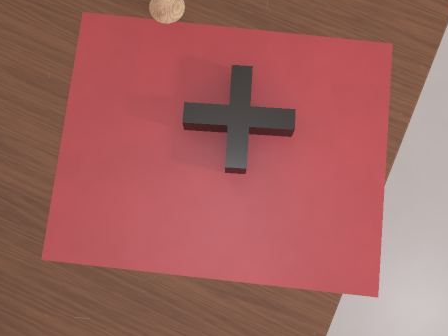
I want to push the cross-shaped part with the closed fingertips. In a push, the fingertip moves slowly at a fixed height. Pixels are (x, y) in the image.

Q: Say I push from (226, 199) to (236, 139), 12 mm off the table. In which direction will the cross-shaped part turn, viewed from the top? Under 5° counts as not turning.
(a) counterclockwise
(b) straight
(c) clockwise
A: b
